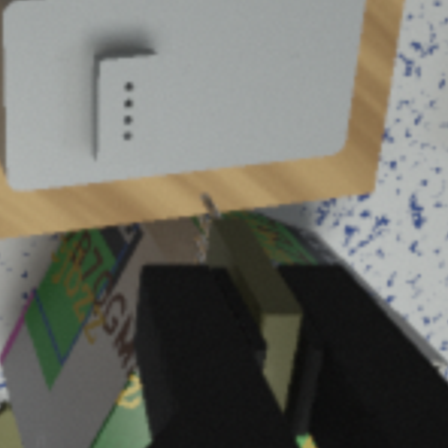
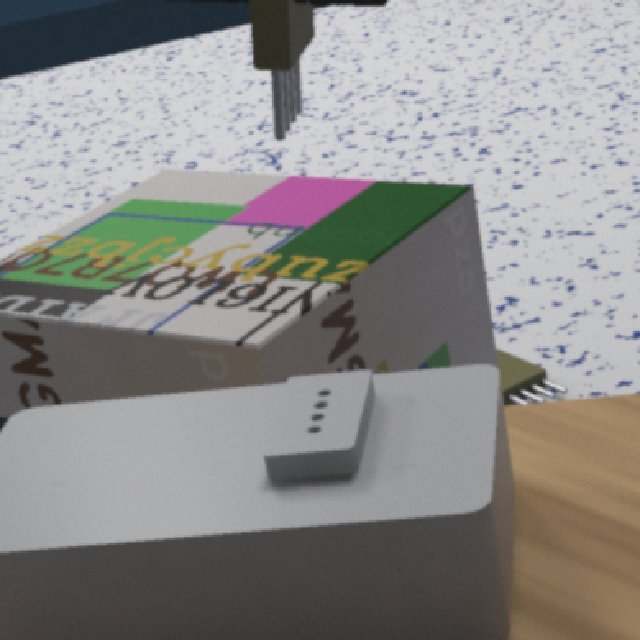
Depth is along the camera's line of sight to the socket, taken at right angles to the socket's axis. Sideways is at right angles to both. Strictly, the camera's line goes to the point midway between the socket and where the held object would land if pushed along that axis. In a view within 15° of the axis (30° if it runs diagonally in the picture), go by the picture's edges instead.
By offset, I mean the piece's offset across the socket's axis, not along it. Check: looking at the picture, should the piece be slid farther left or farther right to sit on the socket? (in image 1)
Farther right
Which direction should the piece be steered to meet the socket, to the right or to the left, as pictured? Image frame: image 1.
It should be steered to the right.
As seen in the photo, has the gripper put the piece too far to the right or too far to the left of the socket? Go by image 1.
It has put it too far to the left.
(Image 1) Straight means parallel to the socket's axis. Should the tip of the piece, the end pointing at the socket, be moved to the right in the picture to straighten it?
No
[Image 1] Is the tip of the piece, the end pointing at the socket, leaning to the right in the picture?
Yes
